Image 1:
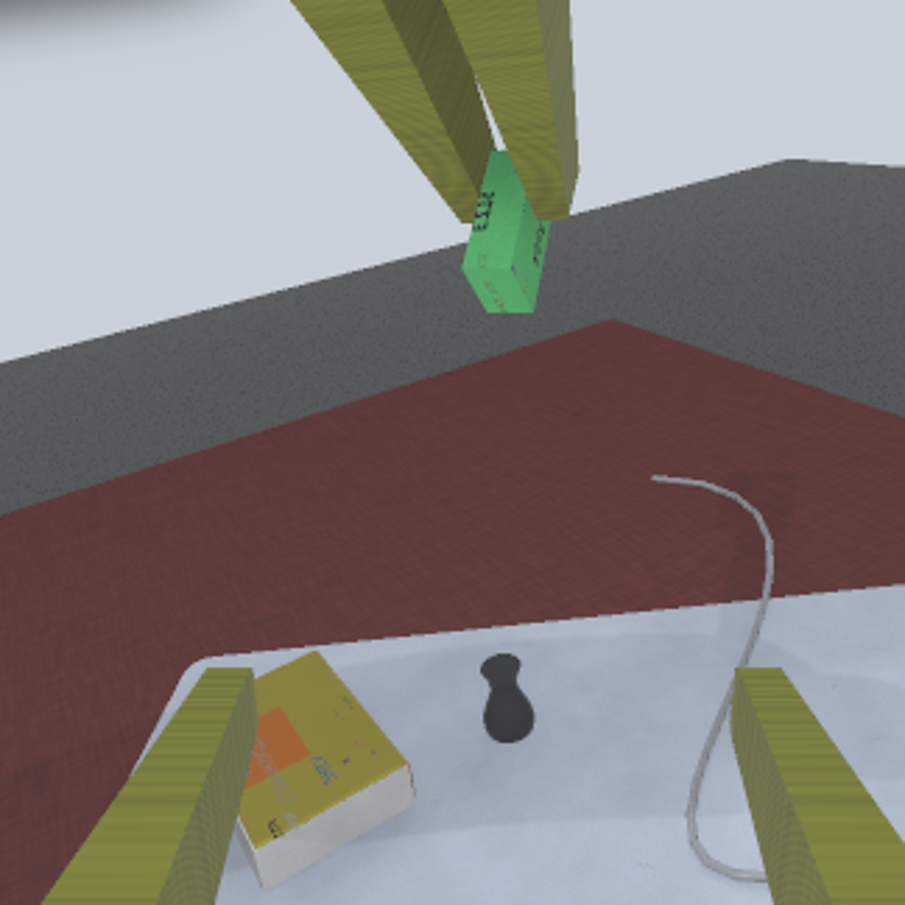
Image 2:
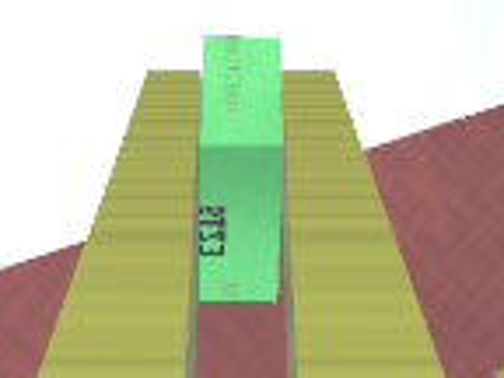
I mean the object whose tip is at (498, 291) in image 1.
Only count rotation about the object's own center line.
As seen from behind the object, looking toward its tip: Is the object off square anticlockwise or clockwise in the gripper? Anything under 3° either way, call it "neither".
neither
